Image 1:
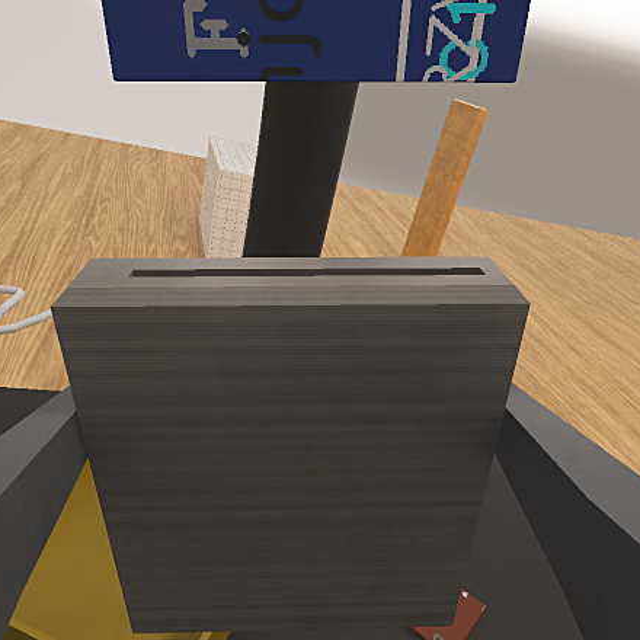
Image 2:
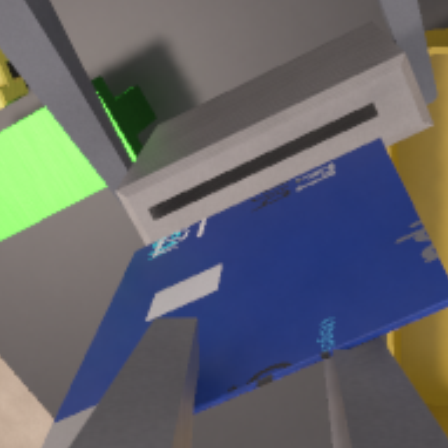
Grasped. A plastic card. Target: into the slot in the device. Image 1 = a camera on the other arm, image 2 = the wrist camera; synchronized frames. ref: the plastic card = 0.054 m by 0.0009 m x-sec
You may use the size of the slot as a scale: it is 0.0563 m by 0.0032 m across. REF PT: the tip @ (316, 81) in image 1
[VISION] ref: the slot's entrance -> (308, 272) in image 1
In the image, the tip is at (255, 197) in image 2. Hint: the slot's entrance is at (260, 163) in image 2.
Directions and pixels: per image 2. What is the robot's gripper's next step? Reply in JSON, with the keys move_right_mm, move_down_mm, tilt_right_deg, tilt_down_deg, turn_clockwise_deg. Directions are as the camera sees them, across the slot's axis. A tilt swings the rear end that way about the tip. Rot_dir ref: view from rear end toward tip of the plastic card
{"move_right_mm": 0.5, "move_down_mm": -0.7, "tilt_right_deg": 0, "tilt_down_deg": 0, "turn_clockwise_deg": 0}
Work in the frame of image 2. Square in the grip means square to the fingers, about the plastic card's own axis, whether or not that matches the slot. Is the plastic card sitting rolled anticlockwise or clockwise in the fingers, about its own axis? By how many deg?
26° anticlockwise
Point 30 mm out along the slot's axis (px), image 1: (311, 52)
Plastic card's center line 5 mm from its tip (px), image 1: (317, 37)
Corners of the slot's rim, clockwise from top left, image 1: (132, 269), (480, 267), (486, 274), (128, 277)
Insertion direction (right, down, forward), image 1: [0.00, 0.84, 0.54]
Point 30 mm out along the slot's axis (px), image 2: (257, 198)
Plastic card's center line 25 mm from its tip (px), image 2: (251, 234)
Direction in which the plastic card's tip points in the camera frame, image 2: [0.00, -0.40, 0.92]
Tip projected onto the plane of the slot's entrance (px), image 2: (258, 166)
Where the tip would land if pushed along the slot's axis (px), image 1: (313, 271)
